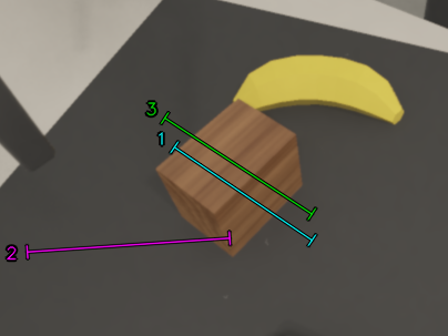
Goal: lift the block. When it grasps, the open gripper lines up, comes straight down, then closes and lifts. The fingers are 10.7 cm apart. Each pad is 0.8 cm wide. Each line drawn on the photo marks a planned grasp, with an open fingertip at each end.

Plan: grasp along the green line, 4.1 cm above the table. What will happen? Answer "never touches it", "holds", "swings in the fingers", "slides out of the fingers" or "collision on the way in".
holds
